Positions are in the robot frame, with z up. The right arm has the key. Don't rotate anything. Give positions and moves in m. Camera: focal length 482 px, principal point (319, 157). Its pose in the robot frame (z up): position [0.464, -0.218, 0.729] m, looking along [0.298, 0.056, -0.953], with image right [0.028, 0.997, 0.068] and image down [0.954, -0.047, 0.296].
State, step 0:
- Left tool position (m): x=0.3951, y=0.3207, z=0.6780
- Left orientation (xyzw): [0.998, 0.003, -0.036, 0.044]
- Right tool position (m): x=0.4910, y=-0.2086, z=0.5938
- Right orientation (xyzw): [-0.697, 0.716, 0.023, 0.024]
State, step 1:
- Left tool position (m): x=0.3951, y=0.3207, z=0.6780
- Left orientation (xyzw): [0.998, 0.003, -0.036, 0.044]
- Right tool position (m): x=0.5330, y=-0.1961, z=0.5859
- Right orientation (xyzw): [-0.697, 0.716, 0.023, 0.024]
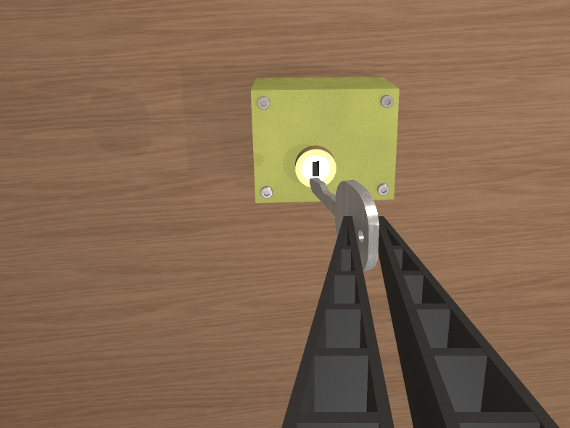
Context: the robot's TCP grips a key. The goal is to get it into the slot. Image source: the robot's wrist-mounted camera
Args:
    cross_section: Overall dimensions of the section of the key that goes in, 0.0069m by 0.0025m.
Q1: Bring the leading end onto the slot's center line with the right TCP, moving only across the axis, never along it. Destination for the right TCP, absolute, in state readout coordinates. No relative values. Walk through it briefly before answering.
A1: Now at x=0.5330, y=-0.1961, z=0.5859
Move by x=0.0008, y=0.0025, z=0.0000
x: 0.5330 + 0.0008 = 0.5338
y: -0.1961 + 0.0025 = -0.1936
z: 0.5859 + 0.0000 = 0.5859
So: x=0.5338, y=-0.1936, z=0.5859
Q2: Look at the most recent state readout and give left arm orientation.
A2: [0.998, 0.003, -0.036, 0.044]
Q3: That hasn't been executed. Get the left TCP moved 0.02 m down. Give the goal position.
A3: x=0.3951, y=0.3207, z=0.6580
